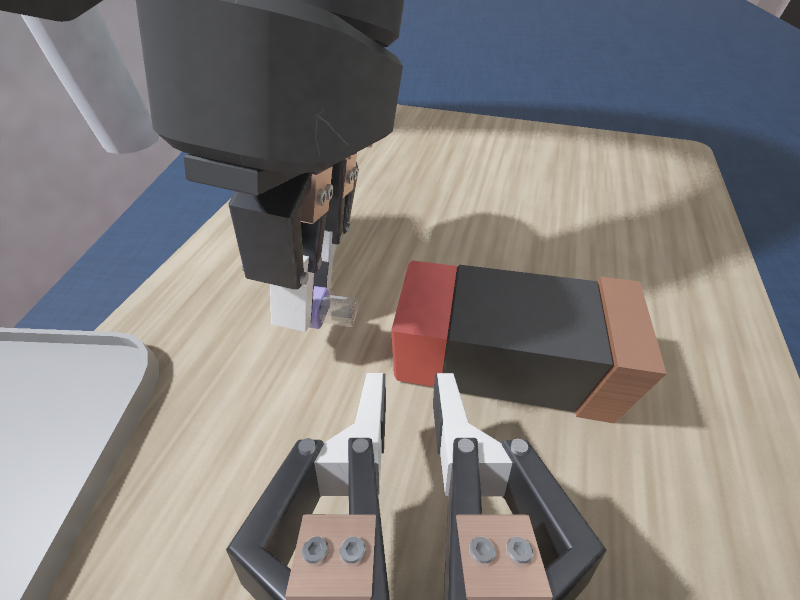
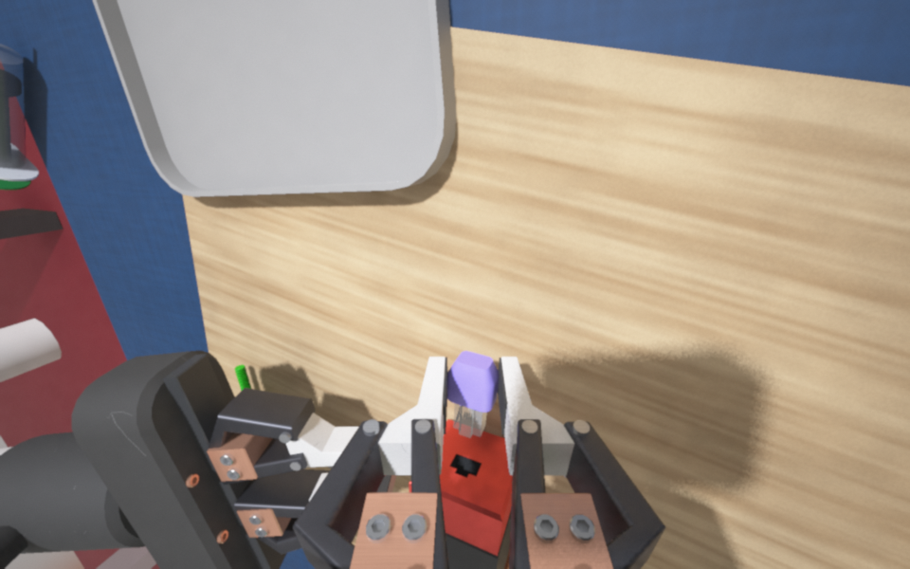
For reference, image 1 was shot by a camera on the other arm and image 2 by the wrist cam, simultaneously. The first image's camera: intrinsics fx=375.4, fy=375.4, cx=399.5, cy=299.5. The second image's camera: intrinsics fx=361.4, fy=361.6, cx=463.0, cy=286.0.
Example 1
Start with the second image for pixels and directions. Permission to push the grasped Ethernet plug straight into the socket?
Yes. It's lined up and straight, so push it straight in.
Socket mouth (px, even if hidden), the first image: (400, 319)
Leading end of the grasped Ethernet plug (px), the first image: (355, 313)
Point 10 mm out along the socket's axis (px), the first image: (378, 316)
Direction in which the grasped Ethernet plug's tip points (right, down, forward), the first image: [0.98, 0.14, -0.14]
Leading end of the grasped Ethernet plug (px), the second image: (469, 427)
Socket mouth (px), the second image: (465, 464)
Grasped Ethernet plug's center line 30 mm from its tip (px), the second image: (474, 366)
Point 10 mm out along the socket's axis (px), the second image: (467, 447)
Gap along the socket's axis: 21.1 mm
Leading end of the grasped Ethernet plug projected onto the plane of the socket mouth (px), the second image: (466, 464)
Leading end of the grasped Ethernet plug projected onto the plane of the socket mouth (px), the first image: (400, 319)
